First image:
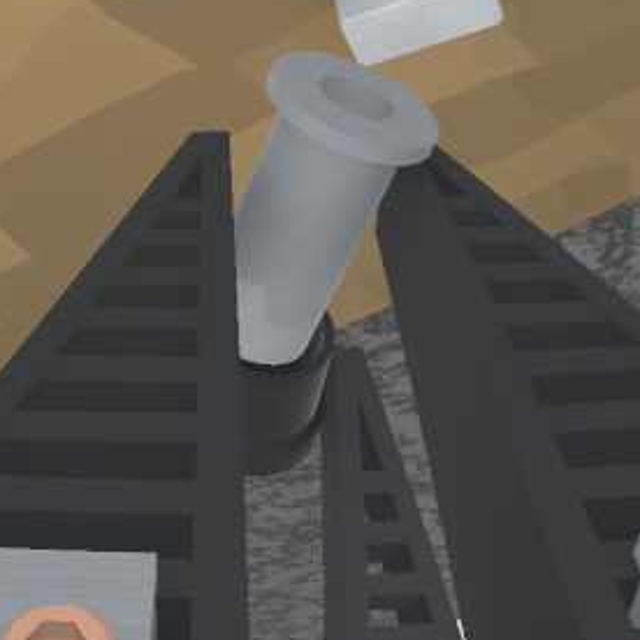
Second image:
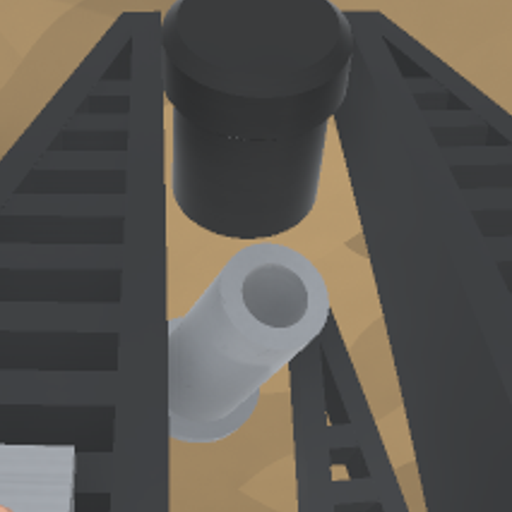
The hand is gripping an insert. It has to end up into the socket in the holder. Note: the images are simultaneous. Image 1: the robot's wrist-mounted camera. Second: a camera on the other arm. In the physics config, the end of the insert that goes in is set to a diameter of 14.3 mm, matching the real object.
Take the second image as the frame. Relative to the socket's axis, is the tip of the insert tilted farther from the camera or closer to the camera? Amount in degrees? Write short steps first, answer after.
Tip at (275, 295)
30 mm back along its center line: (199, 375)
If it were straight, that would be at (256, 421)
The difference has a component of 32.2 px farther from the camera
At about 5.75 px/mm, that's 32.2 / 5.75 = 5.6 mm
Its back end leans asin(5.6 / 30) = 11° that way, so its tip points closer to the camera
So: 11° closer

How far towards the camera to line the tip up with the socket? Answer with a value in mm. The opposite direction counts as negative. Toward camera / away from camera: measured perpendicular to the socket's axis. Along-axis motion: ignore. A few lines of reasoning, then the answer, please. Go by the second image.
The second image: tip at (275, 295), socket at (244, 184)
The first image: tip at (252, 323), socket at (271, 330)
Let g be the gap along the axis, d the offset away from the second image's camera, and s the offset to the right in the second image
s ≈ 5.2 mm
In the second image it looks 13.4 mm out along the axis: 0.69 g - 0.72 d + 0.02 s = 13.4
In the first image it looks 0.4 mm out along the axis: 0.59 g + 0.75 d - 0.29 s = 0.4
Solving: g = 12.0 mm, d = -6.9 mm
So: -6.9

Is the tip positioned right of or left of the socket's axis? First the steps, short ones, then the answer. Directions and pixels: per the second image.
Tip at (275, 295), socket at (244, 184)
Gap along the axis ≈ 12.0 mm
Pushed straight in, it lands at (284, 231)
Its miss has a component of 44.7 px right
Scale that way ≈ 8.54 px/mm
Offset = 44.7 / 8.54 = 5.2 mm
So: right

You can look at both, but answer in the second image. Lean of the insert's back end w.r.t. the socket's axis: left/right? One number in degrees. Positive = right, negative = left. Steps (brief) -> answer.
Tip at (275, 295)
30 mm back along its center line: (199, 375)
If it were straight, that would be at (256, 421)
The difference has a component of 62.3 px left
At about 6.94 px/mm, that's 62.3 / 6.94 = 9.0 mm
Its back end leans asin(9.0 / 30) = 17° that way, so its tip points right
So: -17
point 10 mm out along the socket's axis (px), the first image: (280, 285)
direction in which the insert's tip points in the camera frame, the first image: [-0.29, 0.82, 0.49]
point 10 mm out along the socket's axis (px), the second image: (239, 238)
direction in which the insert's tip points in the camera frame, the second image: [0.22, -0.59, -0.78]
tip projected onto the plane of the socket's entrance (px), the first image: (243, 376)
